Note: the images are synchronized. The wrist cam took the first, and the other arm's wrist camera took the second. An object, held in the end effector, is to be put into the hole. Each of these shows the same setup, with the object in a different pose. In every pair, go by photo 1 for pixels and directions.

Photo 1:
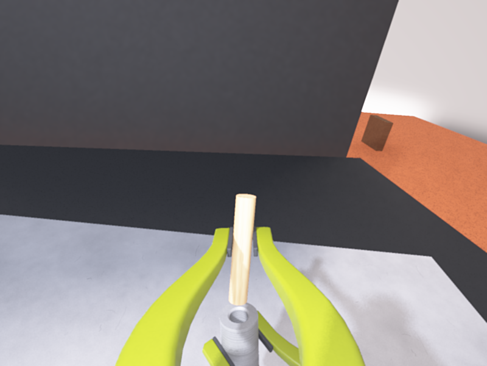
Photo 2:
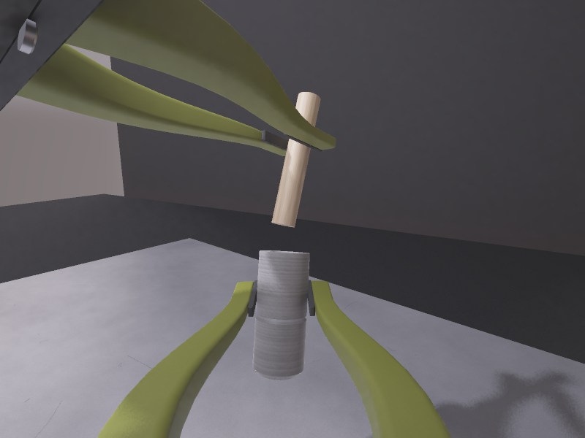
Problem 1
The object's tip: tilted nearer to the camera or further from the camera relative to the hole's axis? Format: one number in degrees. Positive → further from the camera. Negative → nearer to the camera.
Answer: -5
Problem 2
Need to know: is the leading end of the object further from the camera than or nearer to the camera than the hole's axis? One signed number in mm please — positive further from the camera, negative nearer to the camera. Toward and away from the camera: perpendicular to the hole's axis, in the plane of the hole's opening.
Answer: -2.0
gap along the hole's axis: 10.9 mm

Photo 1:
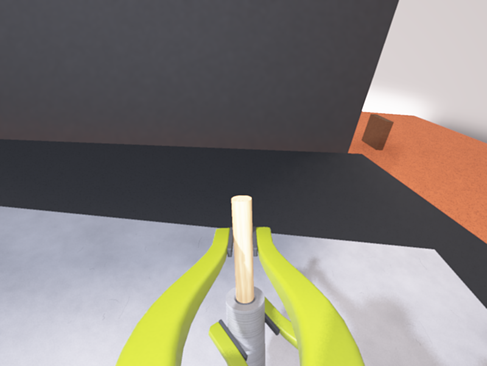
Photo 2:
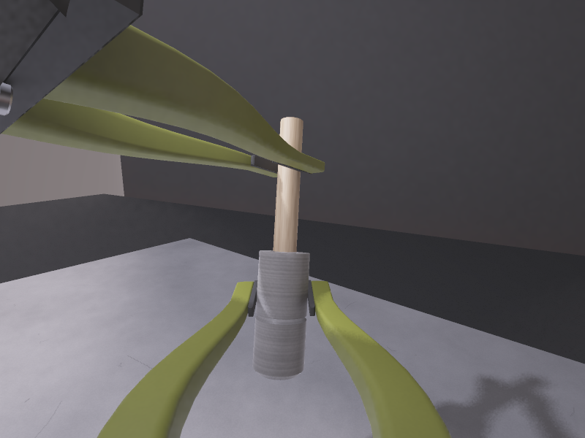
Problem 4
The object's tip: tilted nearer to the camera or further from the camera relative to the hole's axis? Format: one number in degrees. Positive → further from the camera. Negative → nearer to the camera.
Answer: 0
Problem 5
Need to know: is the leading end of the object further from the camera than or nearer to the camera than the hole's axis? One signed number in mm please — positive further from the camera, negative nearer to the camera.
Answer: 0.0
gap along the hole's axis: 0.2 mm

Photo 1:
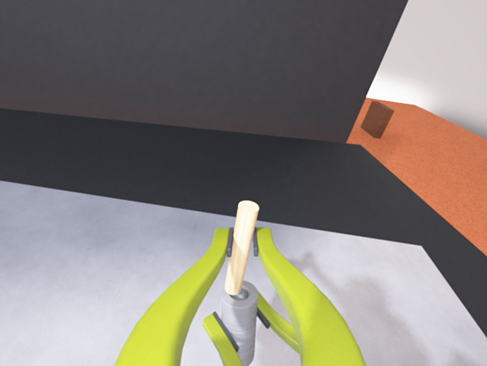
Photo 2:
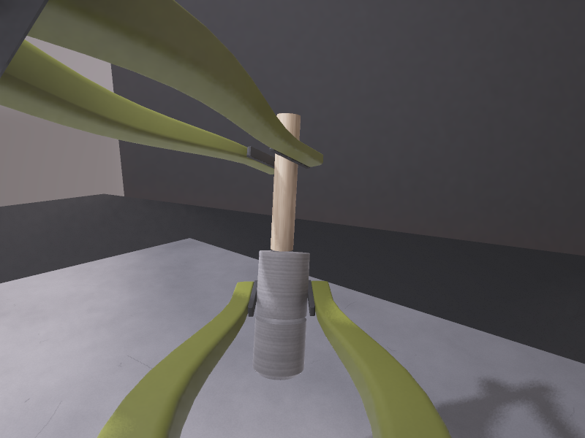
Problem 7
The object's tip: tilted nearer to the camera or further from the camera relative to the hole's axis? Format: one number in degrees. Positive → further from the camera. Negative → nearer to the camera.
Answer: 9
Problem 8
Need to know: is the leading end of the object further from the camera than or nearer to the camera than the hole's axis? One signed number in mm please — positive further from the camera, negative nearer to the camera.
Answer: 2.5
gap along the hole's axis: 1.1 mm

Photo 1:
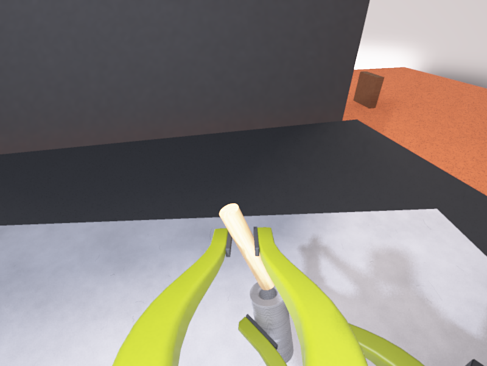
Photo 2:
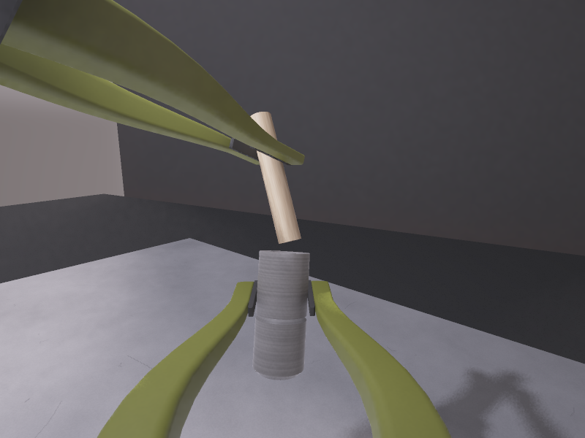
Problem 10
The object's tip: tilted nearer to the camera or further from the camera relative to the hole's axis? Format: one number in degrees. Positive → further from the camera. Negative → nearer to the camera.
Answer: 10
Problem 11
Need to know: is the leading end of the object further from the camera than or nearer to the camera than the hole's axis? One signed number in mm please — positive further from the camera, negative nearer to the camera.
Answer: 2.1
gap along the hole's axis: 4.5 mm

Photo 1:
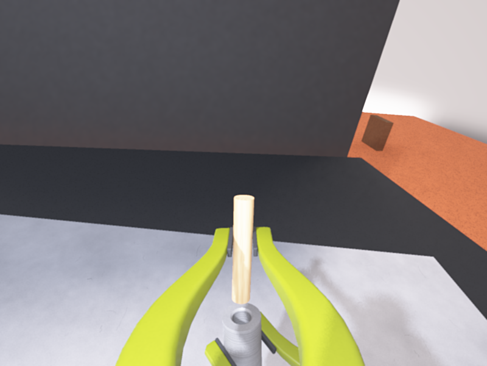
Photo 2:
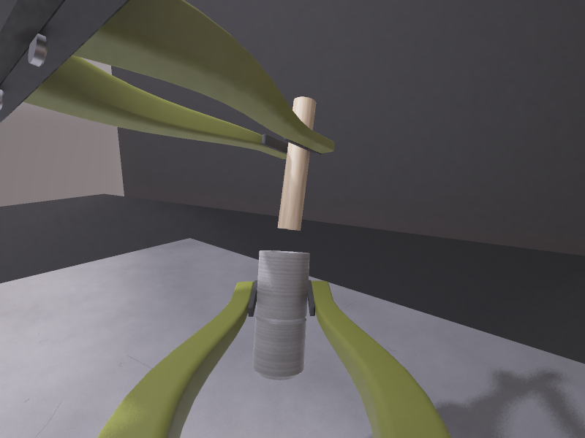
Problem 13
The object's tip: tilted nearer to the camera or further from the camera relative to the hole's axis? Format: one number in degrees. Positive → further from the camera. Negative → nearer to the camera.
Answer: -2
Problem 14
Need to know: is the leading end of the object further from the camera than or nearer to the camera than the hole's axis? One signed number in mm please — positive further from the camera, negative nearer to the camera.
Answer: 1.9
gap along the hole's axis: 9.4 mm
